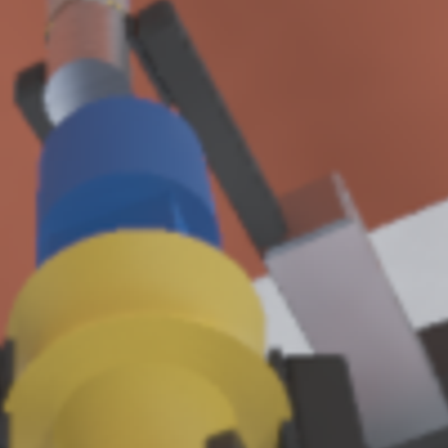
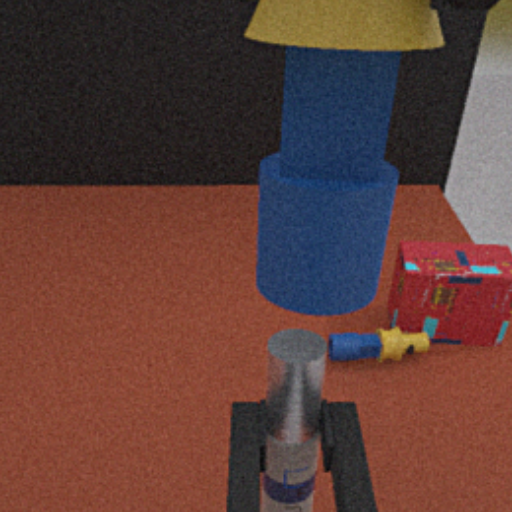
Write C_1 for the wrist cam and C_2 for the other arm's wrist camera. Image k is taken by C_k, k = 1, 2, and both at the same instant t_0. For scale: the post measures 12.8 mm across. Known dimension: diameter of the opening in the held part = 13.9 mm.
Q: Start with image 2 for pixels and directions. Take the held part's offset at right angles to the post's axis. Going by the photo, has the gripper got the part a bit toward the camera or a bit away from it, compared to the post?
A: A bit toward the camera, 4 mm.
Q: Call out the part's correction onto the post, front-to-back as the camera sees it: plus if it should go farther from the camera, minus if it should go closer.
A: +4 mm
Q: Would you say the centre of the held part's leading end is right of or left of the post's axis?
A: Right
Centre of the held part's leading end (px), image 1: (120, 172)
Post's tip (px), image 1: (89, 99)
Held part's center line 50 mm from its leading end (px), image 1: (142, 405)
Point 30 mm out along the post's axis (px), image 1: (90, 202)
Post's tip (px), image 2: (297, 345)
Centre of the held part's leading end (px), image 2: (315, 285)
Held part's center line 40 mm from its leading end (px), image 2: (343, 30)
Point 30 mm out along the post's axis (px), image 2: (306, 207)
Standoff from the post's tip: 17 mm
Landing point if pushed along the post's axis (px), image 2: (309, 357)
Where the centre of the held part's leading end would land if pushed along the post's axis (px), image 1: (117, 117)
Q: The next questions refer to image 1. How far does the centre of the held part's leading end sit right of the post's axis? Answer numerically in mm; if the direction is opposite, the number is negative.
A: 4
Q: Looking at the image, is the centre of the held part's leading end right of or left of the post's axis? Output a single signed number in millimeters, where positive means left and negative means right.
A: -4
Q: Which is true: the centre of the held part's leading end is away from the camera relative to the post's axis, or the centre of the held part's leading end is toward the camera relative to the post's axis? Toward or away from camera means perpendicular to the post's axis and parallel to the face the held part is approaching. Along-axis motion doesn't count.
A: Away
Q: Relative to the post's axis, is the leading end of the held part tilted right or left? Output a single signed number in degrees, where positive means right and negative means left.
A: -1
